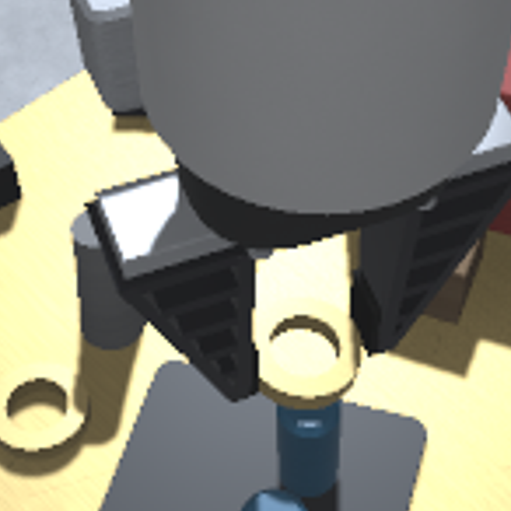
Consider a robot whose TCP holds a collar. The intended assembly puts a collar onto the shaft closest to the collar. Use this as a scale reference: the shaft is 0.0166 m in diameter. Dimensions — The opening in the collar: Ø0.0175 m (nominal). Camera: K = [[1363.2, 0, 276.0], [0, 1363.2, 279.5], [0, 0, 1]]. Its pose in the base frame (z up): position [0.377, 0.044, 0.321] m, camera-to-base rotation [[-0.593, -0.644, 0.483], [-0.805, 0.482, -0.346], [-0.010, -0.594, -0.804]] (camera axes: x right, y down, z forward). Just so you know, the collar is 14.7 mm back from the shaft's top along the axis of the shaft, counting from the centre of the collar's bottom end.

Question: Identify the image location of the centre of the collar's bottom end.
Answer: (301, 359)

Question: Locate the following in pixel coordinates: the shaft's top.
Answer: (309, 405)

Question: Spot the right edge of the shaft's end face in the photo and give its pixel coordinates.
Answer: (334, 405)

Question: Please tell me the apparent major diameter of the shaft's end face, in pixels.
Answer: 50

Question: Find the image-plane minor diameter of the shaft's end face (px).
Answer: 42

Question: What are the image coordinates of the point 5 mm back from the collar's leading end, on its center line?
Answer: (304, 349)

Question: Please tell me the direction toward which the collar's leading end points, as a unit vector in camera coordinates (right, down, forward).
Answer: [-0.10, 0.56, 0.82]

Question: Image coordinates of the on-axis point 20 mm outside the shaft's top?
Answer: (309, 361)

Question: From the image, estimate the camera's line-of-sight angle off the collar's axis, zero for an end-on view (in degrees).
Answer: 32

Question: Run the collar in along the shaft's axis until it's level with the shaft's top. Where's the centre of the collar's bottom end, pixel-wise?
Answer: (301, 391)

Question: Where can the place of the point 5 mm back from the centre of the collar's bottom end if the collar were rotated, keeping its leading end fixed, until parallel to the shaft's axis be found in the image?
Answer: (301, 348)

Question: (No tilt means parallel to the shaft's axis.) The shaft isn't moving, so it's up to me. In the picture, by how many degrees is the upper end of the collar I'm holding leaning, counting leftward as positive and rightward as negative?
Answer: -6°

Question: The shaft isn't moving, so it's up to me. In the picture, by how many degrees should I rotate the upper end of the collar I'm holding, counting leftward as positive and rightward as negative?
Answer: 6°

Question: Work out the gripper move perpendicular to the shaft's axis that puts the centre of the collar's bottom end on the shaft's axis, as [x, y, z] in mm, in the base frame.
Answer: [-4.5, 0.9, 0.0]

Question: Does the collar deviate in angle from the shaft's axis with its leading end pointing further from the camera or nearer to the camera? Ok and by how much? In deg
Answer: 2 deg further

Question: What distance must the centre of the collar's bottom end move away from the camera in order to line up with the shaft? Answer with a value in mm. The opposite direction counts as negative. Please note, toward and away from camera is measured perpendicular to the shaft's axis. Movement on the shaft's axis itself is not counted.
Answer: -4.1

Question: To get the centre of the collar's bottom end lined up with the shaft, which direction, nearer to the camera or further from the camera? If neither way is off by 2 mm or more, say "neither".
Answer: nearer

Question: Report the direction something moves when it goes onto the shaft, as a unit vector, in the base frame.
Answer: [0.00, 0.00, -1.00]
